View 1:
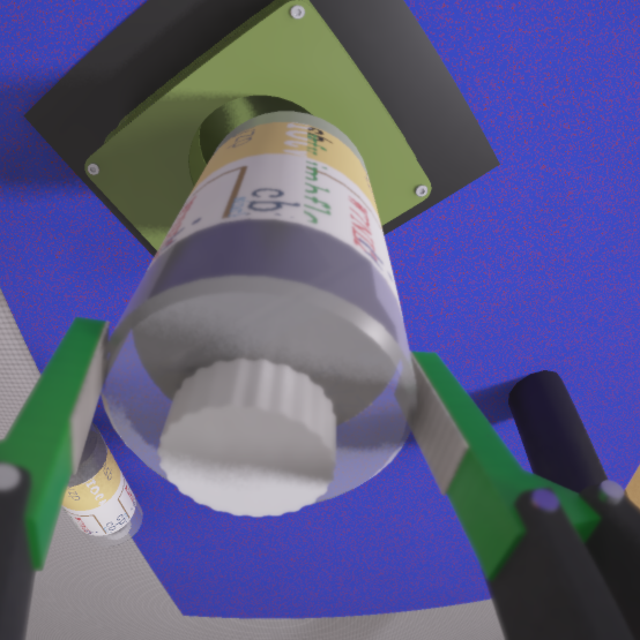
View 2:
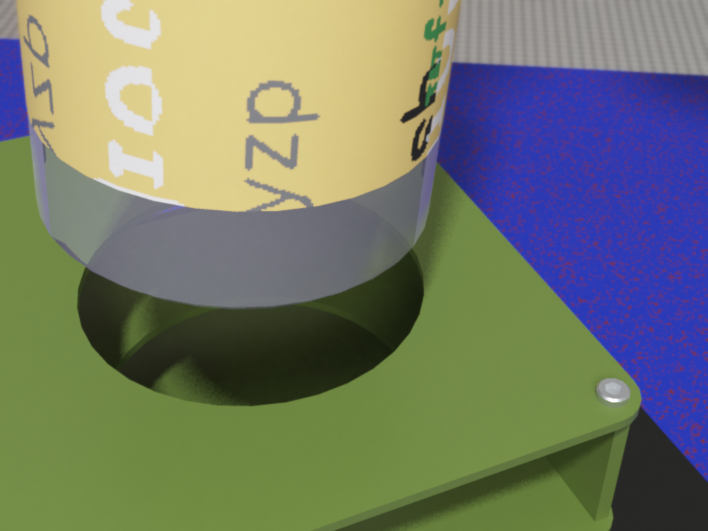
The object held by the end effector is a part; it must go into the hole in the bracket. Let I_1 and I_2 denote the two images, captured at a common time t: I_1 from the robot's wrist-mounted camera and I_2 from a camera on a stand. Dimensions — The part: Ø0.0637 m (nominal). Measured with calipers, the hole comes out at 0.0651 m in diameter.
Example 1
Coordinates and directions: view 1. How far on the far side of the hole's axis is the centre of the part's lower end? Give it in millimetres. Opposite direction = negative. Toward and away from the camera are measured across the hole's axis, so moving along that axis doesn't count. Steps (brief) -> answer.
View 1: leading end at [287, 189], hole at [261, 166]
View 2: leading end at [236, 194], hole at [252, 281]
Let g be the gap along the axis, d the offset away from view 1's camera, and s the offset to the right in view 1
s ≈ 11.2 mm
In view 1 it looks 7.9 mm out along the axis: 0.39 g + 0.92 d - 0.06 s = 7.9
In view 2 it looks 14.5 mm out along the axis: 0.77 g + 0.23 d - 0.59 s = 14.5
Solving: g = 28.2 mm, d = -2.6 mm
Answer: -2.6

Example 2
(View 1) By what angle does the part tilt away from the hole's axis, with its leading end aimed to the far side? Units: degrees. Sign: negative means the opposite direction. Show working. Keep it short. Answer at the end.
If it were straight, the part would be seen about 25° from end-on
It's seen about 21° from end-on
Its rear end leans 25 - 21 = 4° to the near side, so its leading end points to the far side
Answer: +4

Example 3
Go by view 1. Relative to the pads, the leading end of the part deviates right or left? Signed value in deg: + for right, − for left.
+9
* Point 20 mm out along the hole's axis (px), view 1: [259, 185]
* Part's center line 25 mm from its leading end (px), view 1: [283, 215]
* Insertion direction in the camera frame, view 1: [0.09, -0.49, 0.86]
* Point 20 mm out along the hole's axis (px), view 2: [246, 195]
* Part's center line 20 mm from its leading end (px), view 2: [239, 86]
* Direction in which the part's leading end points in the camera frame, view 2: [-0.09, 0.80, 0.59]
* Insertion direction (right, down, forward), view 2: [-0.01, 0.78, 0.62]
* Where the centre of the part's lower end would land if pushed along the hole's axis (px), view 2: [245, 322]
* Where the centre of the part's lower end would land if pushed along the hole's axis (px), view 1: [287, 162]

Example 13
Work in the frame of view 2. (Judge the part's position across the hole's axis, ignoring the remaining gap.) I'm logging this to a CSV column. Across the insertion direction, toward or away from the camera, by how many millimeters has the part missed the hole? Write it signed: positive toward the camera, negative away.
11.4

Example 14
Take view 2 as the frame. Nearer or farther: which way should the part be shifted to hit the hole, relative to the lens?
Farther
